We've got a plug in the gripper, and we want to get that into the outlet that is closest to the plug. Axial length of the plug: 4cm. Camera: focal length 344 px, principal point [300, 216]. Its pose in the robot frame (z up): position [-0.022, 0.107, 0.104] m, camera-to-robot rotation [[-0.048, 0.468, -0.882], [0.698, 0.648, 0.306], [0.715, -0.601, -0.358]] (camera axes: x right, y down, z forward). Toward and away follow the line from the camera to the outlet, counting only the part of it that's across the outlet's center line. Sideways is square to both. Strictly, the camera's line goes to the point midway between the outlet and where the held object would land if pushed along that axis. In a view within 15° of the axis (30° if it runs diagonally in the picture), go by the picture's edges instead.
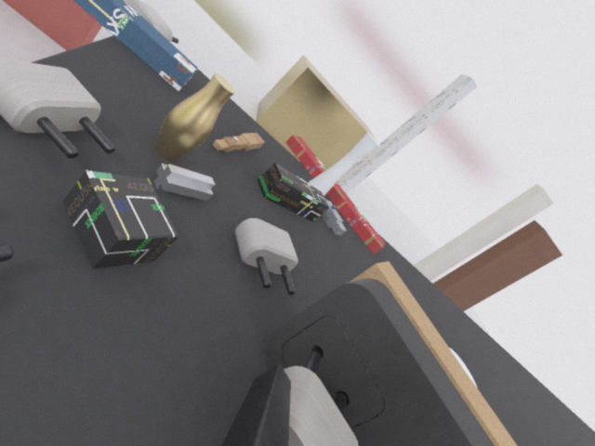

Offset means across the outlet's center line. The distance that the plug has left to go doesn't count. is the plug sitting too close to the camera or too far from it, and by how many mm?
too close to the camera, 2 mm
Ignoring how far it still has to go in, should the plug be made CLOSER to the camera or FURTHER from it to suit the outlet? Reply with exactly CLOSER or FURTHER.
FURTHER
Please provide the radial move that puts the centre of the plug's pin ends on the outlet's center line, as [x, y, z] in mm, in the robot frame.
[0.0, 0.0, -2.3]
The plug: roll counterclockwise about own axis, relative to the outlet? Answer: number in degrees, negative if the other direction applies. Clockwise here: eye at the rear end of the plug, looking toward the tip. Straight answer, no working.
-9
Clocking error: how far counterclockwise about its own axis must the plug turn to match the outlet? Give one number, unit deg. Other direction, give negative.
9
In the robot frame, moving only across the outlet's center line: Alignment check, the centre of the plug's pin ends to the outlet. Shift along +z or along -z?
-z
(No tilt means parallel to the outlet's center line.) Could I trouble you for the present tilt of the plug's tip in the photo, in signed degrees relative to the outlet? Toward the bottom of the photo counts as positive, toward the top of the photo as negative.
-20°
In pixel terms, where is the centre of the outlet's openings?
[328, 375]
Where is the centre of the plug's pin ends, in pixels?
[328, 376]
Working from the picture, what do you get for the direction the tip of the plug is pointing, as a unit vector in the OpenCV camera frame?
[0.30, -0.22, 0.93]
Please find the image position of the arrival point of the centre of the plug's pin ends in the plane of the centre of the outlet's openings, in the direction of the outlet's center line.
[333, 373]
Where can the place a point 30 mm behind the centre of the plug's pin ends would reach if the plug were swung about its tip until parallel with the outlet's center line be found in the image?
[288, 409]
